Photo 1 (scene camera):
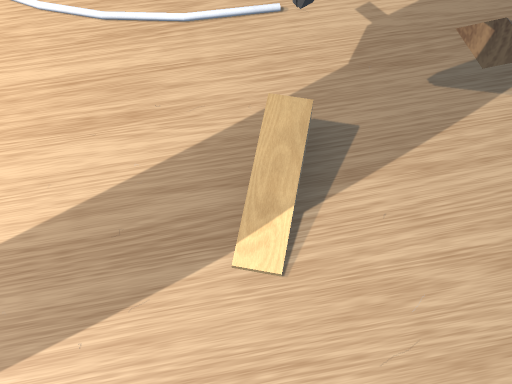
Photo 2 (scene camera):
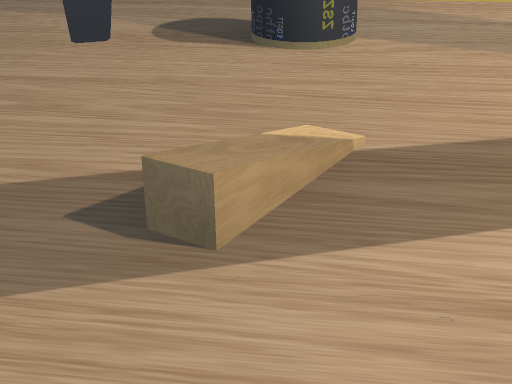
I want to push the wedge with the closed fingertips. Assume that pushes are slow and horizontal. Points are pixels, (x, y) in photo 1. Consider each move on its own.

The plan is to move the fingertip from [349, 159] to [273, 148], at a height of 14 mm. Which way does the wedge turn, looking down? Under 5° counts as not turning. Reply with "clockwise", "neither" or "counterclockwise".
counterclockwise

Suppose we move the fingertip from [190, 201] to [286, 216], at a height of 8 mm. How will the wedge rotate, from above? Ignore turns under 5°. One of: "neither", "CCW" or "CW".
CCW

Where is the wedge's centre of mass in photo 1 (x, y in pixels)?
[278, 163]

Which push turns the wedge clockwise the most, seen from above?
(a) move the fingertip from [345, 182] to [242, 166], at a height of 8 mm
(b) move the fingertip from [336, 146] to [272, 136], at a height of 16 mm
(a)

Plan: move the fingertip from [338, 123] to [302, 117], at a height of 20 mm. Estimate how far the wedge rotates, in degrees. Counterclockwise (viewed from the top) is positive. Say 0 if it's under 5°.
11

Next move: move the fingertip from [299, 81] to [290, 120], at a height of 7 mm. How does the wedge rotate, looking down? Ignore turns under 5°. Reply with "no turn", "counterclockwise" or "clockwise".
no turn

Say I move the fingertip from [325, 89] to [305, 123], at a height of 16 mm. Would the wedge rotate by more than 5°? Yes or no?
No

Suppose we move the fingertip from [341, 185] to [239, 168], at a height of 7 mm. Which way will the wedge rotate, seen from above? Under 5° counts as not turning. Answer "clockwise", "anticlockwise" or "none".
clockwise

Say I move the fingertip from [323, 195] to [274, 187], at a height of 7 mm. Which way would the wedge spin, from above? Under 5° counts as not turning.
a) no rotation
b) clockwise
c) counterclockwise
b

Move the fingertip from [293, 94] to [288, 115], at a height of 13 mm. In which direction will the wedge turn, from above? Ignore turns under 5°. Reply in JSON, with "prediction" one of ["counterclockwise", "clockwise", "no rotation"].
{"prediction": "no rotation"}

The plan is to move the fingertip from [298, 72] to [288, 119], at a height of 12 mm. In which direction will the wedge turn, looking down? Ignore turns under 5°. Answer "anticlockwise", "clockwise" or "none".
none

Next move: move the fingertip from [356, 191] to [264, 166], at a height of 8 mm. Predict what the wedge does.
It slides, and turns clockwise by about 30° (seen from above).

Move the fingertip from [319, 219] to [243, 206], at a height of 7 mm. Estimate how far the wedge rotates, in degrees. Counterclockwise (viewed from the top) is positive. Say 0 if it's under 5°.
-33

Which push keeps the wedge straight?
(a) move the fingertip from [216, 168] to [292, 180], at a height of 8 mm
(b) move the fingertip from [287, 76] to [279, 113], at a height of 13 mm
(b)
